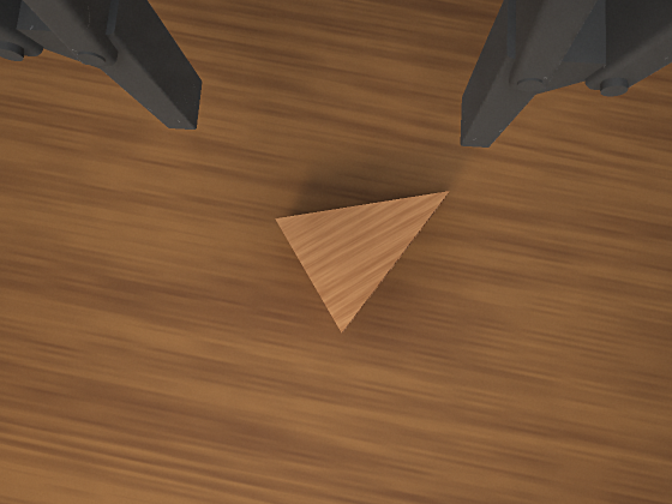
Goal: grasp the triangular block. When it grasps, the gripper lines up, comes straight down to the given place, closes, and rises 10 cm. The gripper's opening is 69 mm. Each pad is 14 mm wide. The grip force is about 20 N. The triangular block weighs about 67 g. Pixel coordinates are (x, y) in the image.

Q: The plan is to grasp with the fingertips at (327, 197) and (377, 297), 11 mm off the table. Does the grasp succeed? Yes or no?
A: Yes
